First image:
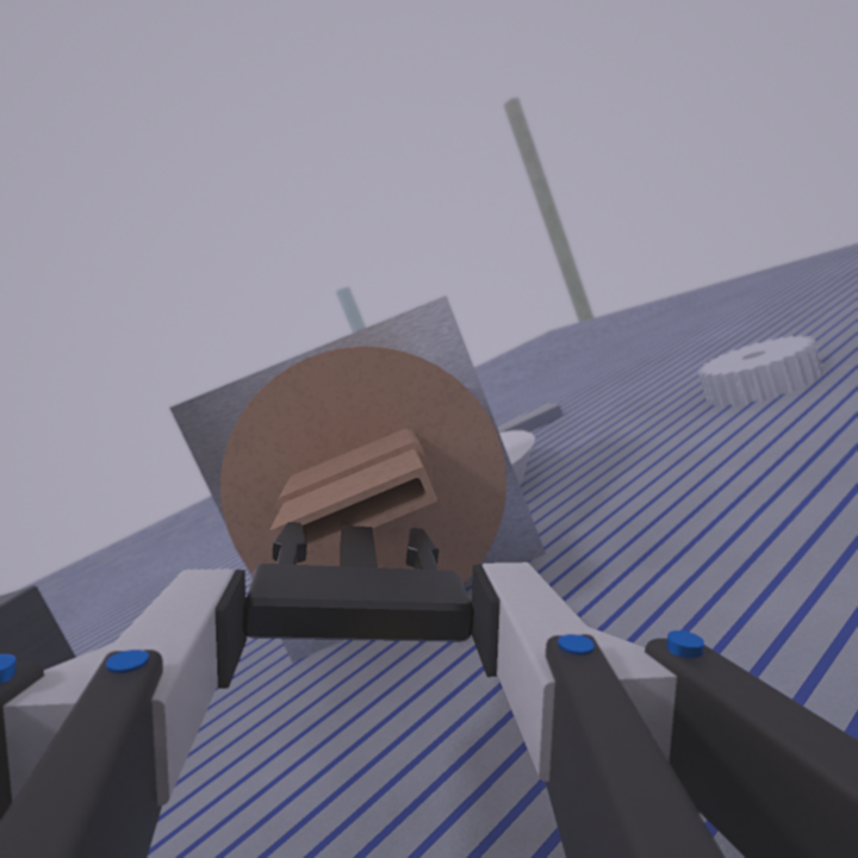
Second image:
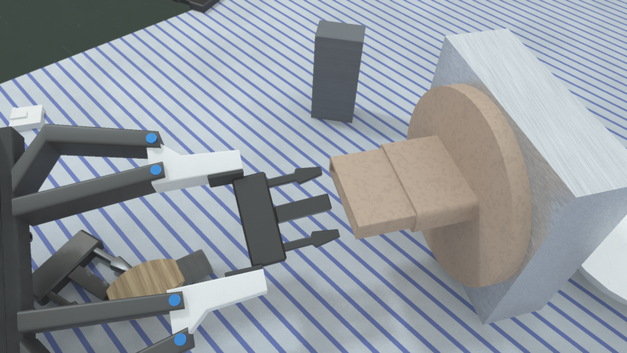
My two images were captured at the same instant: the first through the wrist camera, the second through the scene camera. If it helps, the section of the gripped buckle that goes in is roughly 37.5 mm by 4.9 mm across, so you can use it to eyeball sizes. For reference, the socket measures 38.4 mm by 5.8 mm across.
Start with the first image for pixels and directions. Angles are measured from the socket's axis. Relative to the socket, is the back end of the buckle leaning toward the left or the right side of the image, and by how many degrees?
Toward the right side, 3 degrees
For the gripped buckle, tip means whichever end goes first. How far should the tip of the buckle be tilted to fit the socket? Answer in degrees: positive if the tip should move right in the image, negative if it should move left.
+3°
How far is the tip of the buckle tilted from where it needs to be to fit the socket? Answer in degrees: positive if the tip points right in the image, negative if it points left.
-3°
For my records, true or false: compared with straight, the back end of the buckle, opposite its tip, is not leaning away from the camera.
False
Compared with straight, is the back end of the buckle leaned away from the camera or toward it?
Away from the camera
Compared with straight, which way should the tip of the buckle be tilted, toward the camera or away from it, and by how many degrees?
Away from the camera, 4°
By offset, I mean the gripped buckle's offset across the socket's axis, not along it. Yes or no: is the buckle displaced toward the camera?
No
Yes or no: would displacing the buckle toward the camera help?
Yes
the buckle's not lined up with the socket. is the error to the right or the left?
to the right
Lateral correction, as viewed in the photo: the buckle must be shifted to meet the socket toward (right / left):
Left
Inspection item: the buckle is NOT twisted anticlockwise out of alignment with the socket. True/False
True
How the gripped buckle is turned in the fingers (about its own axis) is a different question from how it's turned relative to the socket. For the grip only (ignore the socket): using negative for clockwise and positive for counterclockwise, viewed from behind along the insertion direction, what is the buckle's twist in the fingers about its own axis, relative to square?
-5°
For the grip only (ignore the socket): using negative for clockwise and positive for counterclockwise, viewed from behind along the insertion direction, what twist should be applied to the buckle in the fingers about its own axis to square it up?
5°
